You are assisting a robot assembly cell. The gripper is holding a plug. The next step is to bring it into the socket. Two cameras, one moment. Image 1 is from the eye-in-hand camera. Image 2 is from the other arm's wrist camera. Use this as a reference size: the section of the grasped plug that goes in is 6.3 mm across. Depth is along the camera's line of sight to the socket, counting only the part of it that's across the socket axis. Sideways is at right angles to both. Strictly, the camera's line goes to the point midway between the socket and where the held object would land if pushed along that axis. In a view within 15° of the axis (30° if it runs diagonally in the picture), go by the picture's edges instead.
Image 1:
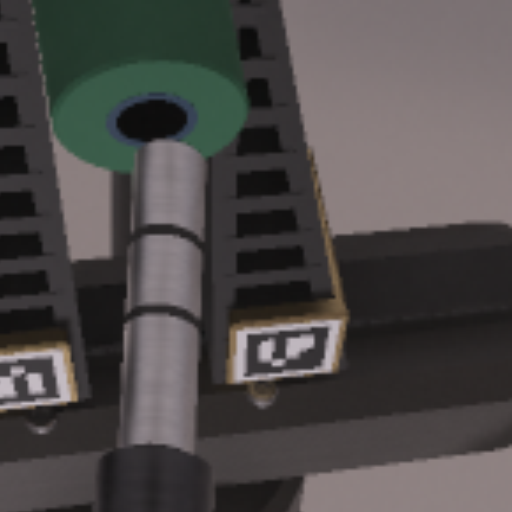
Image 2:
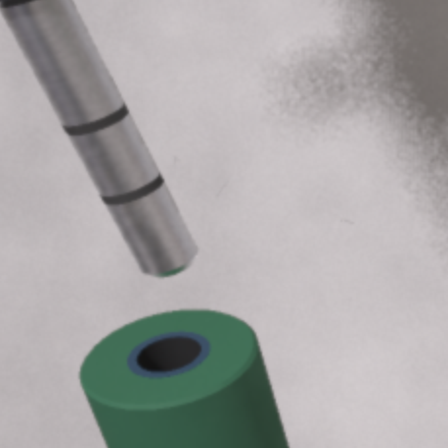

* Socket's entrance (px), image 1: (152, 120)
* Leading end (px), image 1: (170, 153)
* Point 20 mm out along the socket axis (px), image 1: (187, 320)
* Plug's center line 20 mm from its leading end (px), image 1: (160, 360)
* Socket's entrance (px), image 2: (169, 354)
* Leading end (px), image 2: (173, 267)
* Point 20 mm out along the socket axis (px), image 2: (109, 185)
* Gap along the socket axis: 7.1 mm
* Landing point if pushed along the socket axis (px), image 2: (192, 322)
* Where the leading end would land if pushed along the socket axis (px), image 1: (157, 80)

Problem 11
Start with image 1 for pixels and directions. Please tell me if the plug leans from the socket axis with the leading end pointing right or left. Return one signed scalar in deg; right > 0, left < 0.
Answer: 11

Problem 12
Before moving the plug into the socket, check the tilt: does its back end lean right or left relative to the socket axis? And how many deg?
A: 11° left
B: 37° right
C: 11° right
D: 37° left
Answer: A

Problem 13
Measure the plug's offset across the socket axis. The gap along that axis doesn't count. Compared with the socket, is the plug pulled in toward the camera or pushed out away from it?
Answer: Pulled in

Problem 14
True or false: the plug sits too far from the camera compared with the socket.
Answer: False

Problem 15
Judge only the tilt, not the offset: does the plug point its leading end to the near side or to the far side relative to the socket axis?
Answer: Far side

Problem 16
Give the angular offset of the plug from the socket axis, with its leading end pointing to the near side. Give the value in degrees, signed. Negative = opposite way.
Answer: -5
